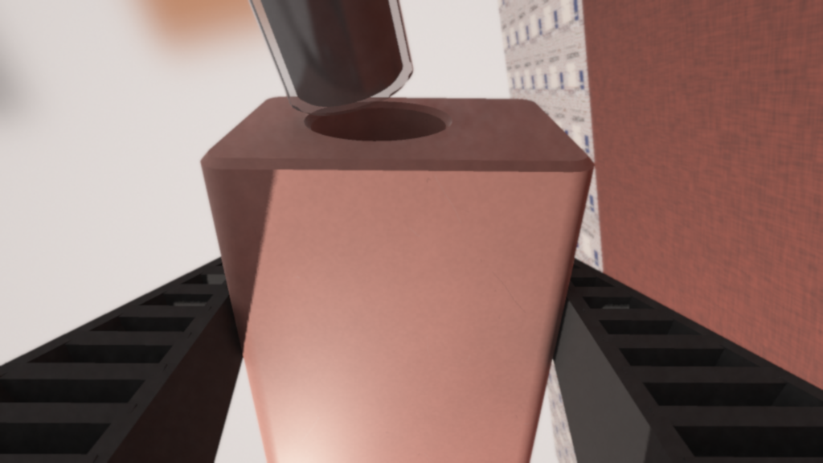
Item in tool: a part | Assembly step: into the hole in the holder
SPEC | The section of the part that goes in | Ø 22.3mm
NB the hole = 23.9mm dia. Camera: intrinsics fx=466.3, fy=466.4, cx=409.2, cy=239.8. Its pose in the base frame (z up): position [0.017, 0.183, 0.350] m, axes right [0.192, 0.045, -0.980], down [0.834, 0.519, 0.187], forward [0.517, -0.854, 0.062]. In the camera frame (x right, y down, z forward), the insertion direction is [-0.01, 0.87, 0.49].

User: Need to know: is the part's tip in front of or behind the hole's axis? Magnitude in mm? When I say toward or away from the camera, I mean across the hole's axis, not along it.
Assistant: behind, 2.1 mm
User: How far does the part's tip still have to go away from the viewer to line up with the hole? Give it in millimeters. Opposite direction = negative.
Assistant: -2.1
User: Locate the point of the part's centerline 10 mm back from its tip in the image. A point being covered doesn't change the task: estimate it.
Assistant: (334, 28)
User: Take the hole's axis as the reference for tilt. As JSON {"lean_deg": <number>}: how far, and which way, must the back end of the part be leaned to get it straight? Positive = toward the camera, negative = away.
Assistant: {"lean_deg": -10}
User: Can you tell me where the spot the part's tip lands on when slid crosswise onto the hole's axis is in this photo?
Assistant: (378, 90)
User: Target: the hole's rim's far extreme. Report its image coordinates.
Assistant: (376, 102)
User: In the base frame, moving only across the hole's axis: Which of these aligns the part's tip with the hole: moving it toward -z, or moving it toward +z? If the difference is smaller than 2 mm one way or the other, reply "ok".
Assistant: -z
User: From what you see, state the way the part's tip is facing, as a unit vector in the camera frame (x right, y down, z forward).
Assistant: [0.21, 0.74, 0.64]
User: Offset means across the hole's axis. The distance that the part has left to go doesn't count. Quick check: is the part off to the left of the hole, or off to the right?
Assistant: It's off to the left.
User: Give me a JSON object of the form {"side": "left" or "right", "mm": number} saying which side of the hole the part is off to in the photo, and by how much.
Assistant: {"side": "left", "mm": 4.4}
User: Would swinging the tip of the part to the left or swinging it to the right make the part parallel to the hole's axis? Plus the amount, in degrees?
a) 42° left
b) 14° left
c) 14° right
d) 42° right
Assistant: b
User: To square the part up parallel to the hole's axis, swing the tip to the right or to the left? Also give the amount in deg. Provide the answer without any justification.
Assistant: left, 14°
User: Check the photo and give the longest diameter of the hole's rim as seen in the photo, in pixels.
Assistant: 136 px
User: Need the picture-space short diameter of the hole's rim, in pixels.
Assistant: 36 px
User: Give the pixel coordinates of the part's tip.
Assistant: (352, 87)
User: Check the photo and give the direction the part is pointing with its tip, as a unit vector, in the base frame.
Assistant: [0.99, -0.15, -0.03]
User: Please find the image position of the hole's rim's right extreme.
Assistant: (445, 117)
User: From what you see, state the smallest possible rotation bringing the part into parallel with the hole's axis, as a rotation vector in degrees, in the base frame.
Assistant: [-2, -13, 10]
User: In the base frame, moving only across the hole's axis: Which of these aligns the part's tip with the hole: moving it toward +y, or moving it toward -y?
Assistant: +y
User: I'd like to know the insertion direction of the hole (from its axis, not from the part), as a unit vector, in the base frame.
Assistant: [0.98, 0.03, 0.20]
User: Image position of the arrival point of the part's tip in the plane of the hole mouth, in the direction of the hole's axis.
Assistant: (353, 115)
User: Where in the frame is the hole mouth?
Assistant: (378, 118)
